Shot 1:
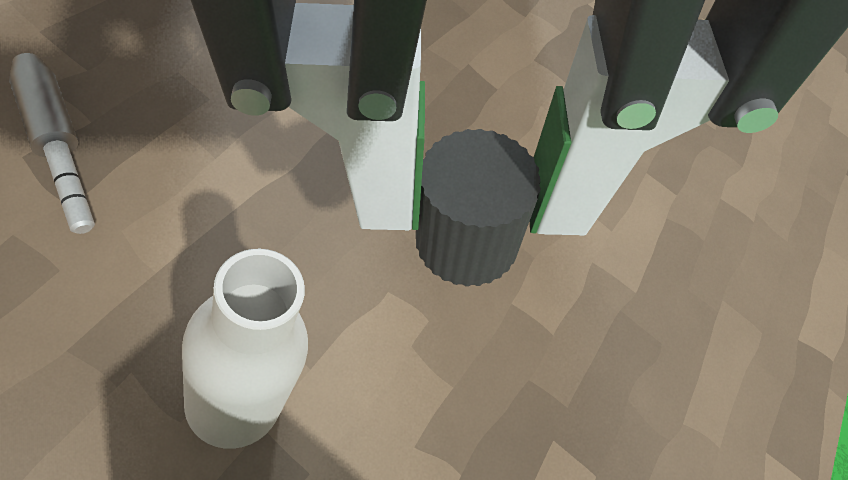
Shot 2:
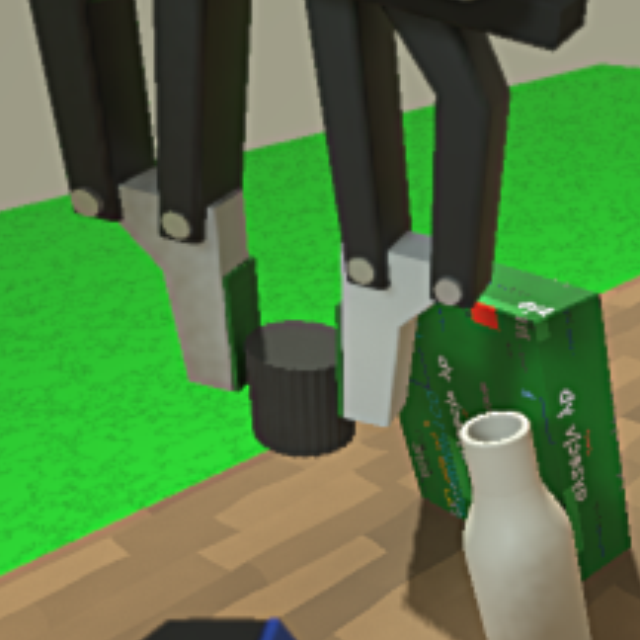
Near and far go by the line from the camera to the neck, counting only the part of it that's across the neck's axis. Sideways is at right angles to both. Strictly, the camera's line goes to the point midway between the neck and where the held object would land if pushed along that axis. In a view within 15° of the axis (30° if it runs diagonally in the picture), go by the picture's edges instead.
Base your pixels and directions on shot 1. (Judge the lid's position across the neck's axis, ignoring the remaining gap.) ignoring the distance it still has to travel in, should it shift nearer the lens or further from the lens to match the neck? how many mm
nearer the lens, 25.1 mm
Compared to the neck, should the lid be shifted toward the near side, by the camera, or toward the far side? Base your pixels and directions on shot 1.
Toward the near side, 25.1 mm.
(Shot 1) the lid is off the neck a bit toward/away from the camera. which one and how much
away, 25.1 mm
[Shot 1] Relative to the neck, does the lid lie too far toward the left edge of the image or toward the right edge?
It lies too far toward the right edge.
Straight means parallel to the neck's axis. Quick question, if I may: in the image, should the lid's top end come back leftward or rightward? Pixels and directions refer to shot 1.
It should come back 15.0° rightward.
